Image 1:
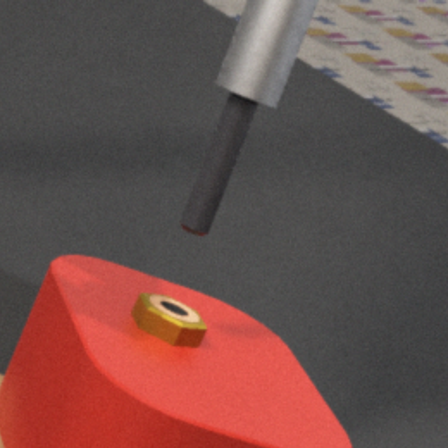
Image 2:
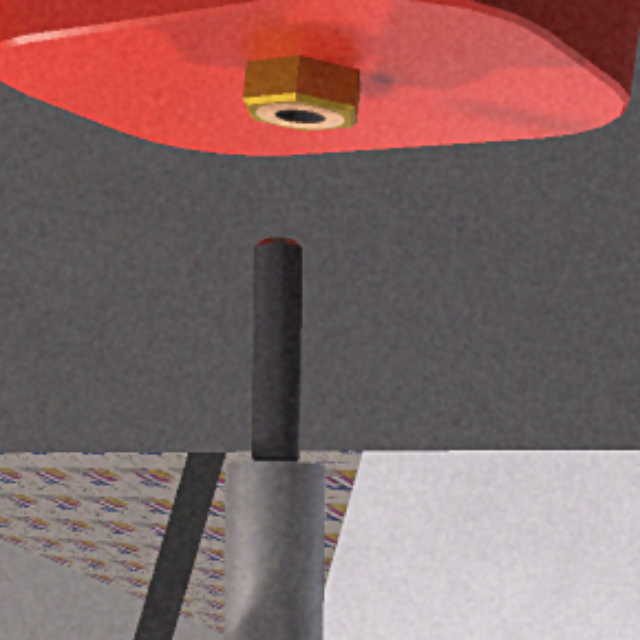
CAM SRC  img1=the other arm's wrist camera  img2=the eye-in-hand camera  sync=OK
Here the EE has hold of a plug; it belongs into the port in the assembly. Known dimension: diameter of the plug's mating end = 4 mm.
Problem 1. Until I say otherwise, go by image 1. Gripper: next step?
Swing the plug's tail end 3.0° to the right and 6.1° nearer to the camera, pivoting on its tip. Shift the plug 0.002 m to the right. Then guide it straight in.
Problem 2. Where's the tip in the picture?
(192, 232)
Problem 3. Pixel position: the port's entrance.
(174, 308)
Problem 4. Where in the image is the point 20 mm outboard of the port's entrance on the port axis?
(238, 168)
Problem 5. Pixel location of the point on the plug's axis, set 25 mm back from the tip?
(267, 39)
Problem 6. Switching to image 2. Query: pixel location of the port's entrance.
(300, 116)
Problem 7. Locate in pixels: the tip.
(278, 241)
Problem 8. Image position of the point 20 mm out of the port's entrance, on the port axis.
(275, 366)
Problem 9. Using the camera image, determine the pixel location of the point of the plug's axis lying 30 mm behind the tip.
(273, 613)
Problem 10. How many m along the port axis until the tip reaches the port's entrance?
0.010 m
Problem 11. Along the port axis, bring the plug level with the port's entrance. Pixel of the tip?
(291, 109)
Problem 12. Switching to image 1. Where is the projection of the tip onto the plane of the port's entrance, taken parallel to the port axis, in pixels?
(160, 303)
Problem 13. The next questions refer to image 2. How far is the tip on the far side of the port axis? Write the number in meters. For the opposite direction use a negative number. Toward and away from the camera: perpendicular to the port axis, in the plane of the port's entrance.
-0.002
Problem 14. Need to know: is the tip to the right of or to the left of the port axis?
left
